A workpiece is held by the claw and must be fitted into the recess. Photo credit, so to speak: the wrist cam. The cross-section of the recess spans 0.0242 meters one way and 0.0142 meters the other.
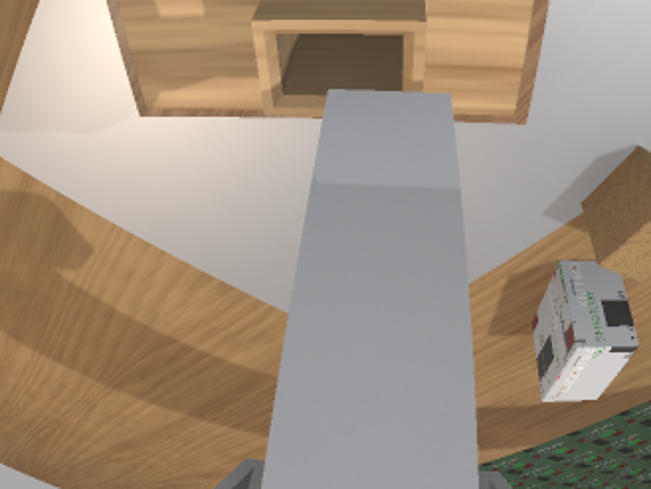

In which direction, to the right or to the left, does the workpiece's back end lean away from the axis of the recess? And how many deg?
0 degrees
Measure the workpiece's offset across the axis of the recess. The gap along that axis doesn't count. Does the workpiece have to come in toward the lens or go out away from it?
in
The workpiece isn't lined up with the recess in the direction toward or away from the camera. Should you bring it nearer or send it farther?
Nearer
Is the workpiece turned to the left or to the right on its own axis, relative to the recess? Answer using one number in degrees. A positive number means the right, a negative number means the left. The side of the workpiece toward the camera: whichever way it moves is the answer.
1
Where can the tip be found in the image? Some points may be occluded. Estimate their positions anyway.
[388, 117]
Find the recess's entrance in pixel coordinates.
[339, 71]
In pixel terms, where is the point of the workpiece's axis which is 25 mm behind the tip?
[384, 214]
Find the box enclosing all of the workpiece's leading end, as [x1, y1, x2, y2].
[328, 88, 450, 145]
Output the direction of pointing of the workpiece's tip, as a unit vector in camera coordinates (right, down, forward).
[0.07, -0.68, 0.73]
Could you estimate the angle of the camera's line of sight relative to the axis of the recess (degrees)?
33
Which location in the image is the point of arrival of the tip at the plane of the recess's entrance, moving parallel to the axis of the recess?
[389, 101]
